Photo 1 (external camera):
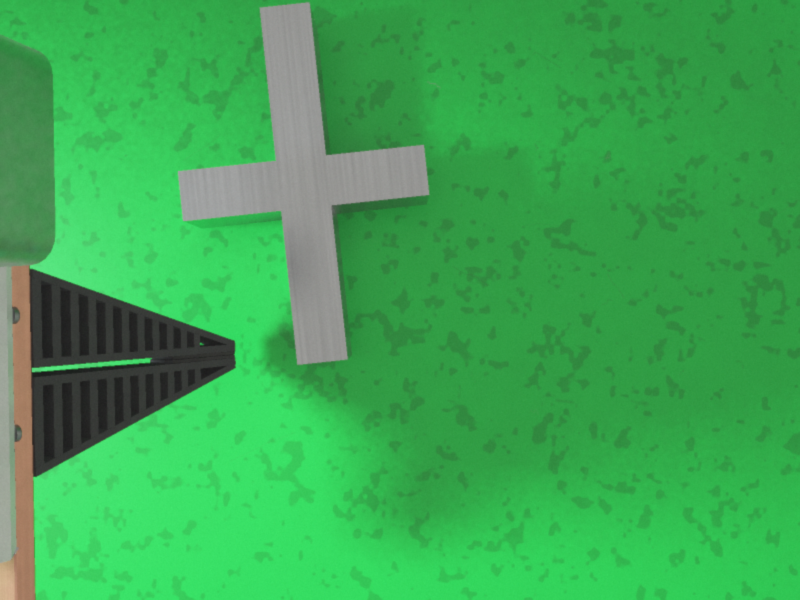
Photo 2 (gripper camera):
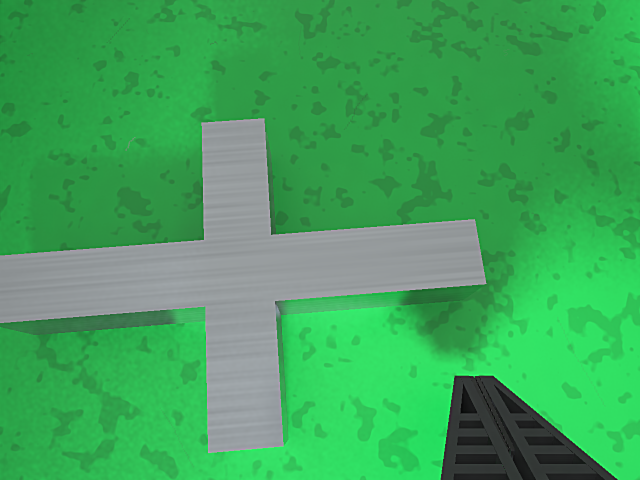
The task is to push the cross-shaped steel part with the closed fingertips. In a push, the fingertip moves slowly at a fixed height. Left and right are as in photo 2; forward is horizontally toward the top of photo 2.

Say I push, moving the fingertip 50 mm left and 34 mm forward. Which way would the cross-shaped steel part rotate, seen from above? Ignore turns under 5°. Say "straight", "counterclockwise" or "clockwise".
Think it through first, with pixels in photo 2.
The push goes from (471, 396) to (294, 276).
In photo 2, it goes mostly left.
The center of mass is at (244, 279).
The push's line passes above the center of mass.
Pushing left, above the center of mass, turns it counterclockwise.
Answer: counterclockwise

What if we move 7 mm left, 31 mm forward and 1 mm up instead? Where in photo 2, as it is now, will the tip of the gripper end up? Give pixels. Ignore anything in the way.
(439, 287)
